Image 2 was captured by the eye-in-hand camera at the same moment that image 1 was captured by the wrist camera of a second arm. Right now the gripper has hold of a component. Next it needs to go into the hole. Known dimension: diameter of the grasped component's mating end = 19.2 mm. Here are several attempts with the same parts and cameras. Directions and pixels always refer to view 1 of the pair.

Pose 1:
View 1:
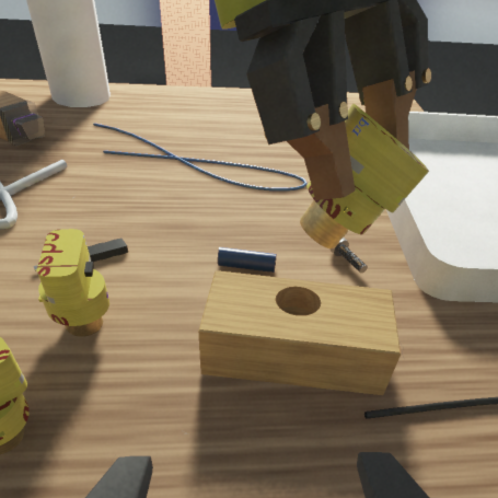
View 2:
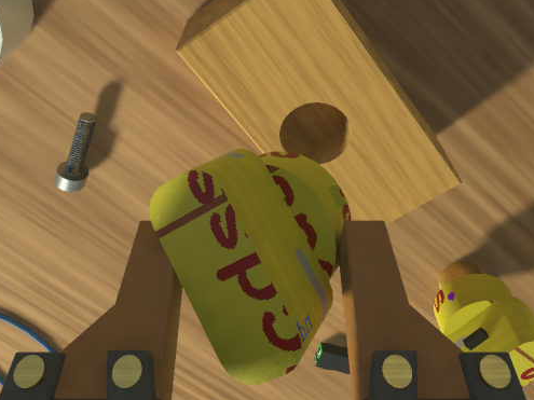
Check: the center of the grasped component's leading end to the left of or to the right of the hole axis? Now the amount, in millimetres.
3 mm right
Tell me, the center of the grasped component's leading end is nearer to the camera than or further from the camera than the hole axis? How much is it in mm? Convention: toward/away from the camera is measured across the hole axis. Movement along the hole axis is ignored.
5 mm further
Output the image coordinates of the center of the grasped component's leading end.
(317, 234)
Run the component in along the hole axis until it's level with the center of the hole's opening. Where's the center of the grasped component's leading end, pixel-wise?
(306, 295)

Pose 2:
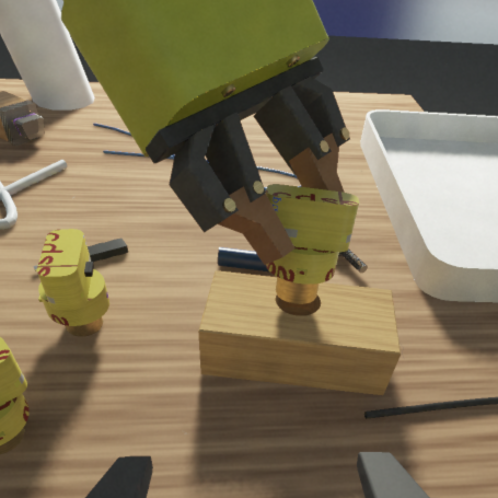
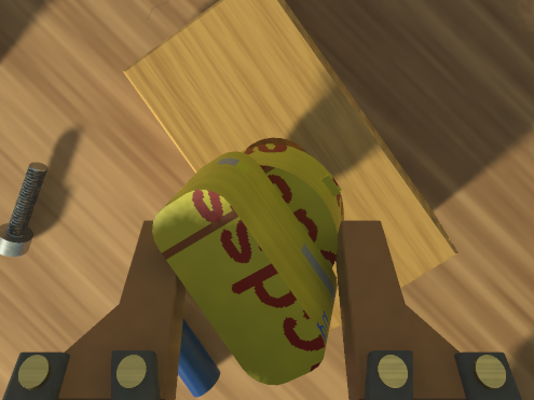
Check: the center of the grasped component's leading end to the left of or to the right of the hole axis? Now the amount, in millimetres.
2 mm left
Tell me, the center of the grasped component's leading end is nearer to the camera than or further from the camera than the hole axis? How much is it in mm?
3 mm nearer
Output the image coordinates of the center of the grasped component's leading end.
(295, 294)
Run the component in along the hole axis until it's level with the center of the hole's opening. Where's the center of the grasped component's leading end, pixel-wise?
(294, 304)
